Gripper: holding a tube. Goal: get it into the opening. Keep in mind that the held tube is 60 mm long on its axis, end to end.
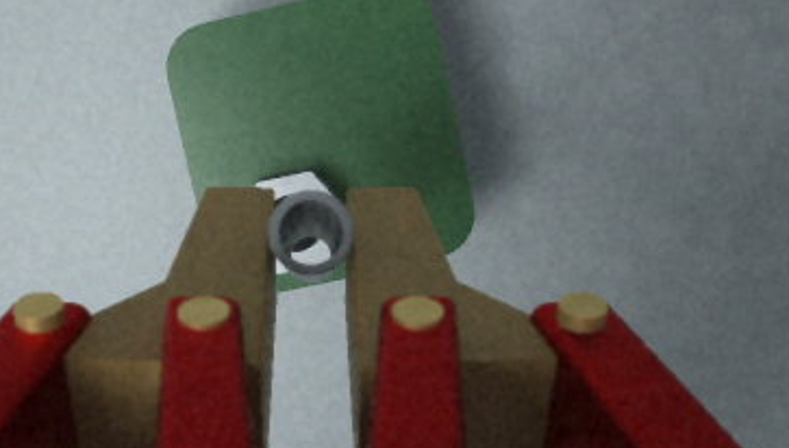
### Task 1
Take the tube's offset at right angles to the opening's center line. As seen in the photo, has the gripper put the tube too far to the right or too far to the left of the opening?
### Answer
It has put it too far to the right.
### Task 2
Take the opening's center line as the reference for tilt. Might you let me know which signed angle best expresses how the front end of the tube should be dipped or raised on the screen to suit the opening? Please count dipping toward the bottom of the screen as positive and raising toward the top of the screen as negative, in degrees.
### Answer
-15°
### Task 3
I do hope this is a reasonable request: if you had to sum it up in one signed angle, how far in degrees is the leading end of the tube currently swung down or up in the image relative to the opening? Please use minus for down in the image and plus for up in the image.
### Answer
-15°
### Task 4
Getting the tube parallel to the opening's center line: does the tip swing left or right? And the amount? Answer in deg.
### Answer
right, 2°
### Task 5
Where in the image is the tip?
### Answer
[310, 256]
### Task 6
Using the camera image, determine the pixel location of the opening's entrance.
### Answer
[294, 223]
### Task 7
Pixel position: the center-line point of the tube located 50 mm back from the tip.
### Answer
[310, 238]
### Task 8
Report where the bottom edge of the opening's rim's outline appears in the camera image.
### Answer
[294, 252]
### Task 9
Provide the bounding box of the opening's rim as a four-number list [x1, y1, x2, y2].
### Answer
[264, 194, 323, 252]
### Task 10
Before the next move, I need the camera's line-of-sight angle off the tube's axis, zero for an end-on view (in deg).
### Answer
2°
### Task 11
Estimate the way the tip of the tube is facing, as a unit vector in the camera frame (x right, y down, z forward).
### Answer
[0.00, 0.23, 0.97]
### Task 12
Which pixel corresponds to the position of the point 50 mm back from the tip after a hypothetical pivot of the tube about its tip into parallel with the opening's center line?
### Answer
[297, 354]
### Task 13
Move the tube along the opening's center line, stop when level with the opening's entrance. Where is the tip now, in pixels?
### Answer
[315, 224]
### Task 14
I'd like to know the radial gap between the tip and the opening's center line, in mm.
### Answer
4 mm
